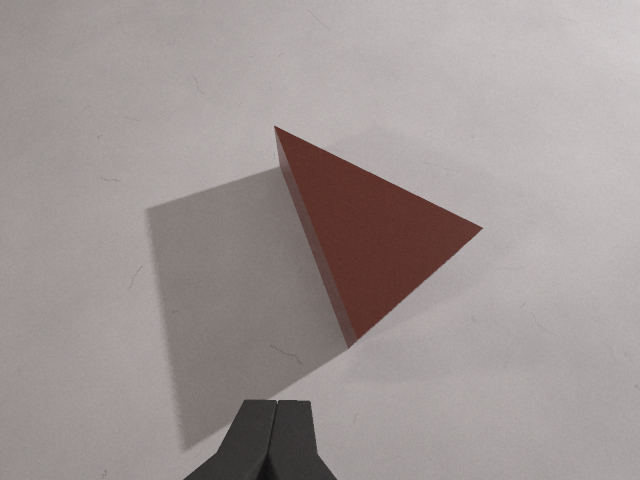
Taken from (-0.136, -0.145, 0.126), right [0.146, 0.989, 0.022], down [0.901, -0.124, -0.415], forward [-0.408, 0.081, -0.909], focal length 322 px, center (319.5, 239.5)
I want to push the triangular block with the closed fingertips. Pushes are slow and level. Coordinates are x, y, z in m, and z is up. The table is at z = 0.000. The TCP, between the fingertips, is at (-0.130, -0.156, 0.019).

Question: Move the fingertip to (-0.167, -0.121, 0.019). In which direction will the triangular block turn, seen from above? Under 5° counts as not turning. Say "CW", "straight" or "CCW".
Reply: CCW

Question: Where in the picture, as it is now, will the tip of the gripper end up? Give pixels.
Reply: (366, 278)

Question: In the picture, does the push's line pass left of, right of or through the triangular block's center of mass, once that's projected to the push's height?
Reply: Right of it

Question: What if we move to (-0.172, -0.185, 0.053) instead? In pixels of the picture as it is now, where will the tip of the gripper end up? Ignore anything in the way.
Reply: (124, 250)

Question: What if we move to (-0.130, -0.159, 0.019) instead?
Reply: (264, 418)

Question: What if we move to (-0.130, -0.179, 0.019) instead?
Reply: (195, 429)

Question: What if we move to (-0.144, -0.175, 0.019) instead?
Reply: (207, 374)
